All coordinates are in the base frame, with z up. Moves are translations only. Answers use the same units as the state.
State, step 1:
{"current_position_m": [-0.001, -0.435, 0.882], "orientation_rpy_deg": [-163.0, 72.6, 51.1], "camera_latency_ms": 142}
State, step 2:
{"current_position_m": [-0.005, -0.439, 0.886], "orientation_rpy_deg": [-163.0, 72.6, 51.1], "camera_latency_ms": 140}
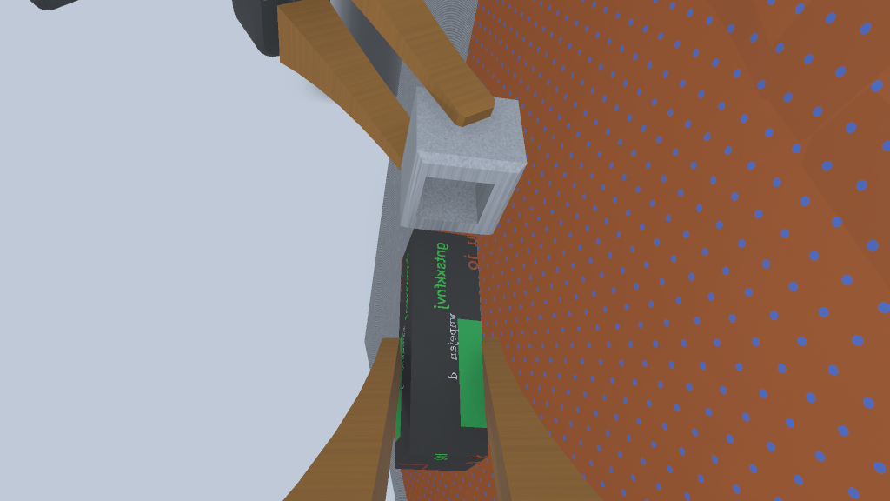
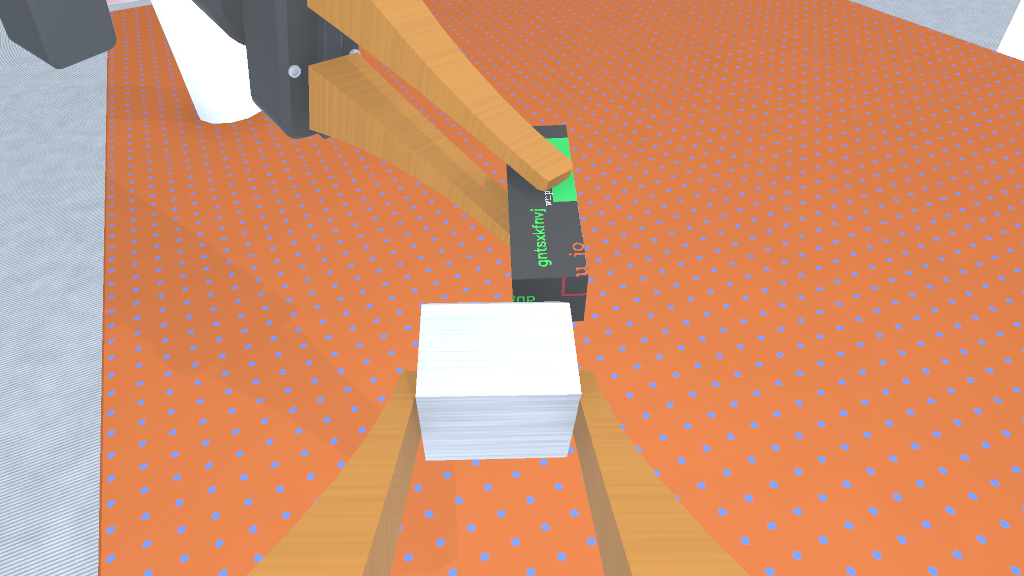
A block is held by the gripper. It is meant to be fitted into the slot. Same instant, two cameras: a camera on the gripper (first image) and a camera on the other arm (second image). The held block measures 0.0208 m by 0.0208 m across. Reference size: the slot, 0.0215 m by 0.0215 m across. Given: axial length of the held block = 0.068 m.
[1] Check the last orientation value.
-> [-163.0, 72.6, 51.1]

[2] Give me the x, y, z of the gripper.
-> [-0.005, -0.439, 0.886]
